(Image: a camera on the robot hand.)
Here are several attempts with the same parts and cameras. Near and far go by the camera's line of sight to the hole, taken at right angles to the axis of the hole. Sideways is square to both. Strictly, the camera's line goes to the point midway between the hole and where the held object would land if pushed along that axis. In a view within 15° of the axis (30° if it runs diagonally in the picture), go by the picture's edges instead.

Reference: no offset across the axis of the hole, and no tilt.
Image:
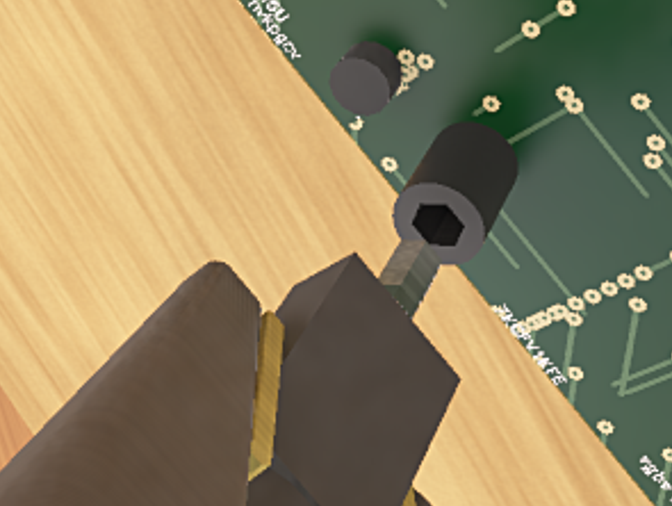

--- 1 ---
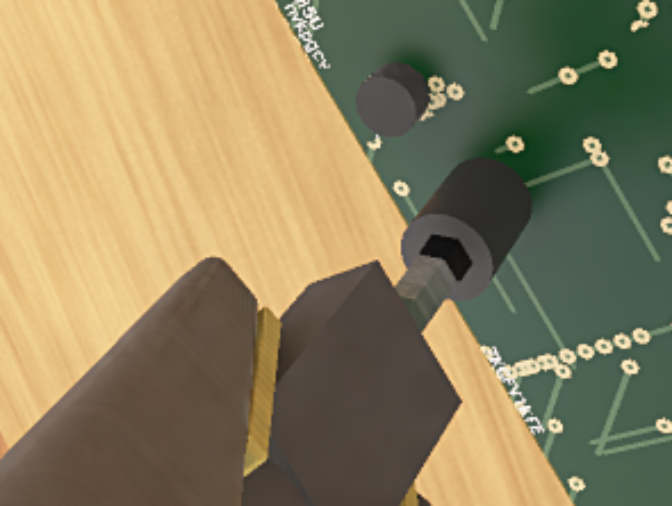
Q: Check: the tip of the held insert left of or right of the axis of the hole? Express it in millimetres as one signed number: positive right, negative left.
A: 0
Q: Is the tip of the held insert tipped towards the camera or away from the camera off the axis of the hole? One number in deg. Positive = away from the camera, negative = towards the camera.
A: 0
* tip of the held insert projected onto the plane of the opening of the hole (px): (446, 257)
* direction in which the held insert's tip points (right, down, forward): [0.45, -0.36, 0.82]
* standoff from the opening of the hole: 3 mm

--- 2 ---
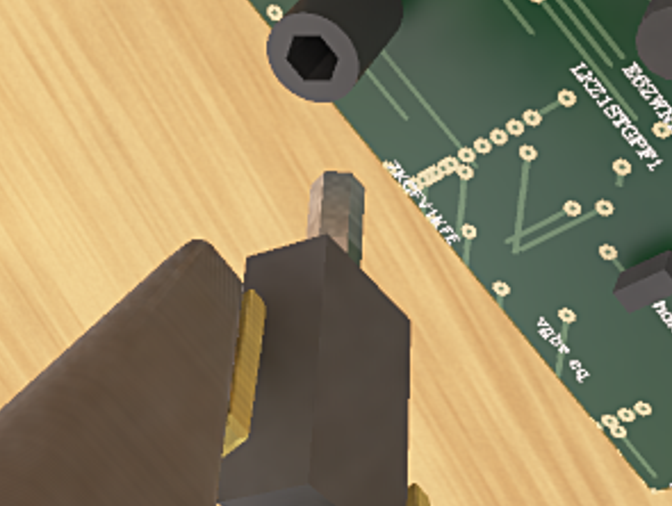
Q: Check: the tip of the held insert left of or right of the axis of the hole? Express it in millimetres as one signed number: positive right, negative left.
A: +9
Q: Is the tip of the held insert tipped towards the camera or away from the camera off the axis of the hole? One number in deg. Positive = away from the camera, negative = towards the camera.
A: -7
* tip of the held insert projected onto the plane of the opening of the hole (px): (362, 151)
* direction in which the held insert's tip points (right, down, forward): [0.07, -0.72, 0.69]
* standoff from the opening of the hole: 6 mm

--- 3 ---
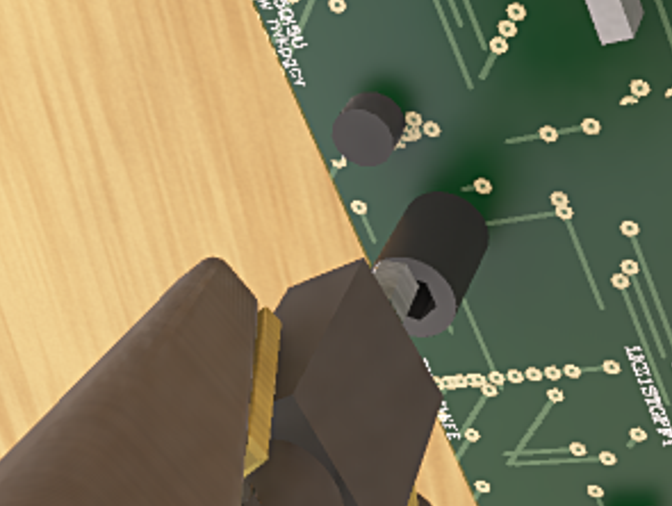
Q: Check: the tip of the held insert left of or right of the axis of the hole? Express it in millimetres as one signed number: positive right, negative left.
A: -2
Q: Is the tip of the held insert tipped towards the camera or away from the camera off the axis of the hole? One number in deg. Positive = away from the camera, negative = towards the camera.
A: +10
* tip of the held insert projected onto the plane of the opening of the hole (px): (403, 264)
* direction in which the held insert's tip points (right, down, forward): [0.27, -0.30, 0.91]
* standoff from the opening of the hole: 3 mm

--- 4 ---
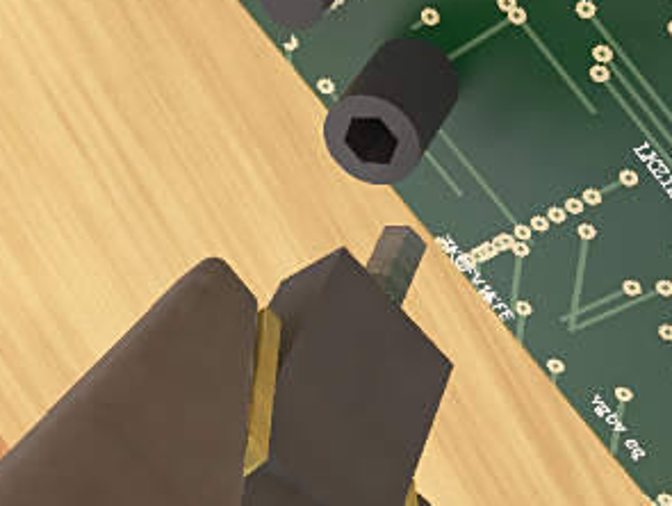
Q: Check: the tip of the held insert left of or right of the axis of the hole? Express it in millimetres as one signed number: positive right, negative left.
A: +8
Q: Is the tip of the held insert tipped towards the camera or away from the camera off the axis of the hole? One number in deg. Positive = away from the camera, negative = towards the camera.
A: -2
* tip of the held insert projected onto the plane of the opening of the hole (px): (404, 240)
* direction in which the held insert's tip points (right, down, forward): [0.33, -0.48, 0.81]
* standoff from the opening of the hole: 1 mm
